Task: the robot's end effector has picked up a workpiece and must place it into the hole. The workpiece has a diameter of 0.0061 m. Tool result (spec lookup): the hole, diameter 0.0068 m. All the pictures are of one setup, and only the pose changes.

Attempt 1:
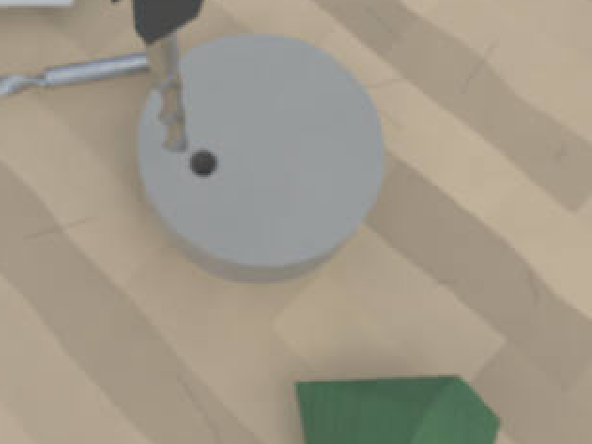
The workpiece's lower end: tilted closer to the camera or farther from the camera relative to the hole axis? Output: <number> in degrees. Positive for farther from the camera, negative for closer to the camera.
-3

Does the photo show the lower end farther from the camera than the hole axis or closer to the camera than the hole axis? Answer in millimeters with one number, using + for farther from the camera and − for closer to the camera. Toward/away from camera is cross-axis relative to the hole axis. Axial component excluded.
-2.3
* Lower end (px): (175, 146)
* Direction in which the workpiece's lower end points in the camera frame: [0.07, 0.49, 0.87]

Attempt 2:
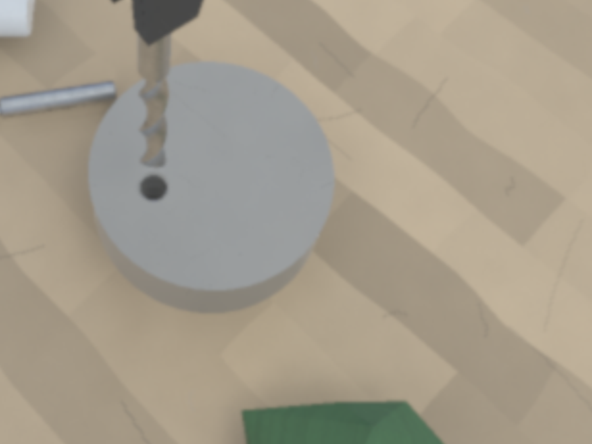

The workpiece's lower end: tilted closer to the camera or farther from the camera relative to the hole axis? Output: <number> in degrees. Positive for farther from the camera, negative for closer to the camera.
-1

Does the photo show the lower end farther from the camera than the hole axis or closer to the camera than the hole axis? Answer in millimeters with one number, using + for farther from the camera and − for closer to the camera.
-2.3
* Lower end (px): (152, 162)
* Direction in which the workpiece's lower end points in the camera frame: [-0.01, 0.55, 0.84]

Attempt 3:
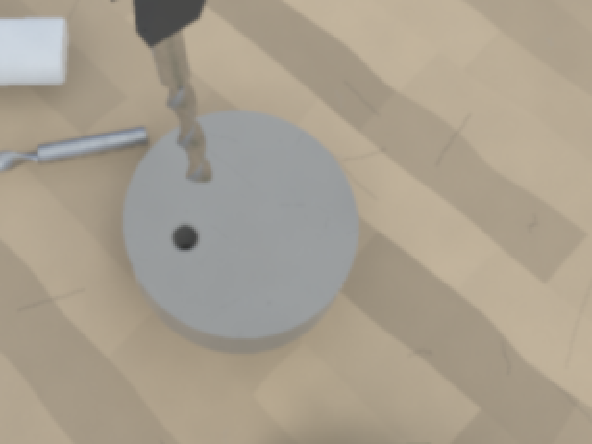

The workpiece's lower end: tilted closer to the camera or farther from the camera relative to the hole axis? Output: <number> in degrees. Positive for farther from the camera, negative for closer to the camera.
-7

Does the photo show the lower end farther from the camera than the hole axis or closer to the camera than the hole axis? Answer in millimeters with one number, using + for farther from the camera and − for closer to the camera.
1.7
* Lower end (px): (199, 177)
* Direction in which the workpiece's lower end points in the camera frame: [0.15, 0.59, 0.80]

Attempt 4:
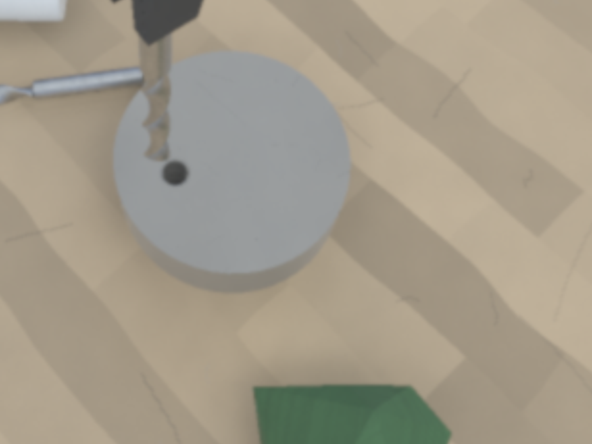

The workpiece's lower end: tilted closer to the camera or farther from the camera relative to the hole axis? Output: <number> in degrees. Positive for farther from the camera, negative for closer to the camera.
-2

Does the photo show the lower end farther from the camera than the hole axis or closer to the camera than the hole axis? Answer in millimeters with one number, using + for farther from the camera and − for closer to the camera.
-5.9
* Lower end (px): (156, 155)
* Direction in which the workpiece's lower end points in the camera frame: [0.00, 0.52, 0.85]

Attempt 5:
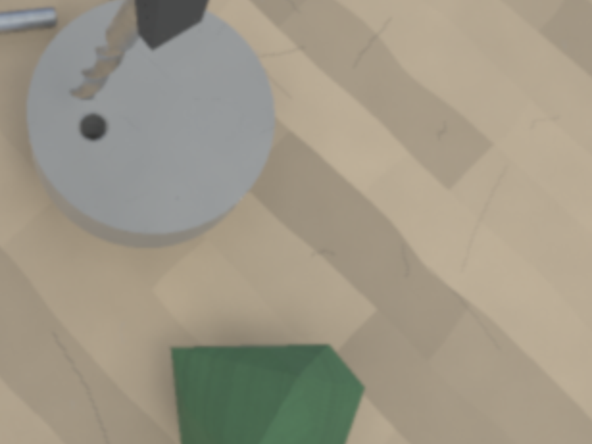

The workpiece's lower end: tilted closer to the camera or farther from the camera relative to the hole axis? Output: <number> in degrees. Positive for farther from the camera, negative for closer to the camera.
3

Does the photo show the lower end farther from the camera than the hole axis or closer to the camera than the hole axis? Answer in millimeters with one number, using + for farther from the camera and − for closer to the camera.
4.0
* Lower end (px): (82, 93)
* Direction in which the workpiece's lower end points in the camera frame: [-0.26, 0.32, 0.91]
